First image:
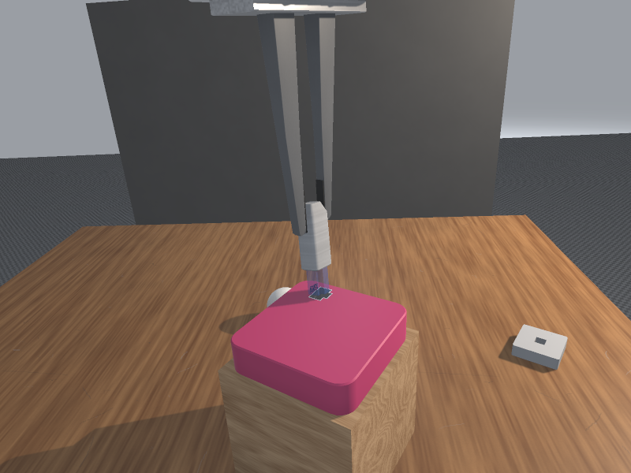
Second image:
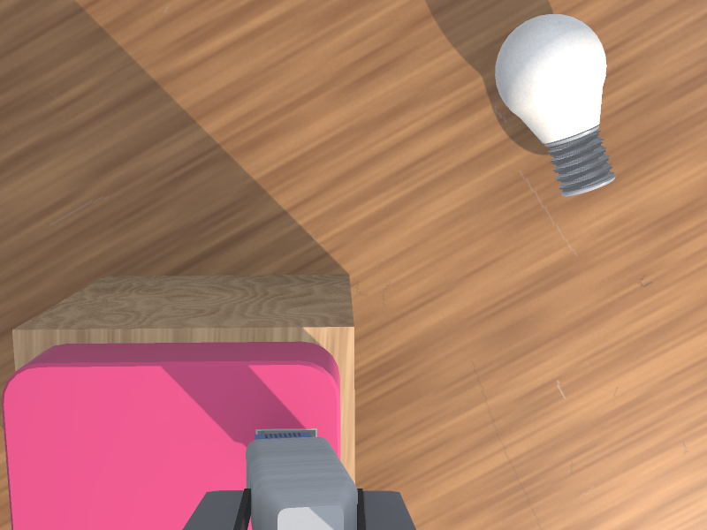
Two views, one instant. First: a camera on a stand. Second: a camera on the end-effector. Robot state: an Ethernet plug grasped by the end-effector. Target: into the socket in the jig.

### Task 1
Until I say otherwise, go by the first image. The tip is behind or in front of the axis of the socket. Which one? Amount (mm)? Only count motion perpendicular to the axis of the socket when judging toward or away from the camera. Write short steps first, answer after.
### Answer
The first image: tip at (319, 292), socket at (320, 293)
The second image: tip at (282, 448), socket at (286, 446)
Let g be the gap along the axis, d the offset away from the first image's camera, and s the offset to the right in the first image
s ≈ -0.7 mm
In the first image it looks 0.9 mm out along the axis: 0.86 g + 0.51 d = 0.9
In the second image it looks 0.5 mm out along the axis: 0.37 g - 0.64 d + 0.68 s = 0.5
Solving: g = 1.5 mm, d = -0.7 mm
=> 0.7 mm in front
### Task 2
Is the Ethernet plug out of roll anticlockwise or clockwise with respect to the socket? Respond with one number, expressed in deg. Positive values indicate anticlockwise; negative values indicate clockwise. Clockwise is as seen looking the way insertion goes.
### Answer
-1
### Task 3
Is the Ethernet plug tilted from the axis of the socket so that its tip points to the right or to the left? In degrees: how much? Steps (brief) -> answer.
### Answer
Tip at (319, 292)
50 mm back along its center line: (311, 205)
If it were straight, that would be at (314, 209)
The difference has a component of 3.1 px to the left
At about 1.87 px/mm, that's 3.1 / 1.87 = 1.7 mm
Its rear end leans asin(1.7 / 50) = 2° that way, so its tip points to the right
=> 2° right
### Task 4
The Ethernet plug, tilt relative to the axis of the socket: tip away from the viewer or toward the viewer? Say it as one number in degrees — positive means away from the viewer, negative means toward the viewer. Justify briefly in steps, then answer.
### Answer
Tip at (319, 292)
50 mm back along its center line: (311, 205)
If it were straight, that would be at (314, 209)
The difference has a component of 6.6 px away from the viewer
At about 0.64 px/mm, that's 6.6 / 0.64 = 10.3 mm
Its rear end leans asin(10.3 / 50) = 12° that way, so its tip points toward the viewer
=> -12
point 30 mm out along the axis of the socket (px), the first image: (317, 246)
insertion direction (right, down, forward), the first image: [0.06, 0.92, 0.40]
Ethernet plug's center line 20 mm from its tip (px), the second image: (290, 473)
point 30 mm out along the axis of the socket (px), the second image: (276, 510)
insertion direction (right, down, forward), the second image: [-0.02, -0.16, 0.99]
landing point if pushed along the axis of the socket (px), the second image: (282, 445)
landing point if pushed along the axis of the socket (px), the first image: (319, 294)
